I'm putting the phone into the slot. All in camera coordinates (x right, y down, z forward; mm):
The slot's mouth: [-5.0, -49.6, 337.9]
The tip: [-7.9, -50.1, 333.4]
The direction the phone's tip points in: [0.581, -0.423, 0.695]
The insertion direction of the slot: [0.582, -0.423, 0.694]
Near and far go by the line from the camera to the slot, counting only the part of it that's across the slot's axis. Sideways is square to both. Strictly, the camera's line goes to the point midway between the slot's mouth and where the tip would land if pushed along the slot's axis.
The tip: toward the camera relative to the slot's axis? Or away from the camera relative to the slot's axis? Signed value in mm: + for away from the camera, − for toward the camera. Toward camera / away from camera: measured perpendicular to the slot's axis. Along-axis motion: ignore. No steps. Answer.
-1
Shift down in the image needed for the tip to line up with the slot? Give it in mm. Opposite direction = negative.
2
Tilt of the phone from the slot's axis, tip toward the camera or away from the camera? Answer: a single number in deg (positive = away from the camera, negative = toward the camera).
0.0
